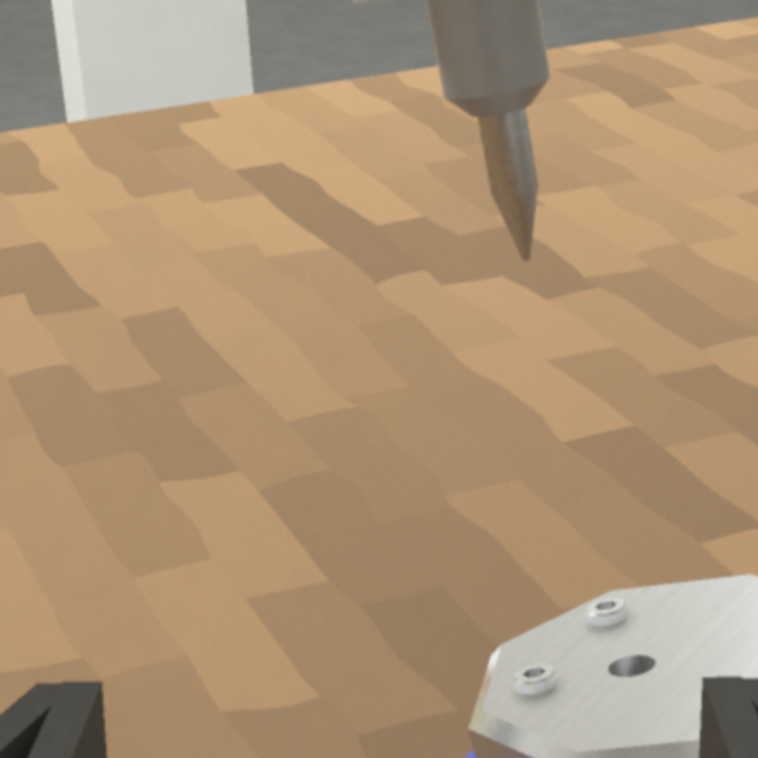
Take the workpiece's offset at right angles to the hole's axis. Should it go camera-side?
No.

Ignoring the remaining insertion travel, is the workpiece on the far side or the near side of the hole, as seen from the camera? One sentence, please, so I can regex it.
It is on the near side.

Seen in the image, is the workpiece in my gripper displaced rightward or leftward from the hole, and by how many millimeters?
Leftward, 3.0 mm

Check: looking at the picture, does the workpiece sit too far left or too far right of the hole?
Too far left

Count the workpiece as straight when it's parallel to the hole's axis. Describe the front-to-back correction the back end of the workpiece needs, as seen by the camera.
Leaning toward the camera

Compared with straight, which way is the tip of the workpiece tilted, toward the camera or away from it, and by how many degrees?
Toward the camera, 2°

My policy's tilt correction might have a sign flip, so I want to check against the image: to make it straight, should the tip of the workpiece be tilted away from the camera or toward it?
The tip should be tilted away from the camera.
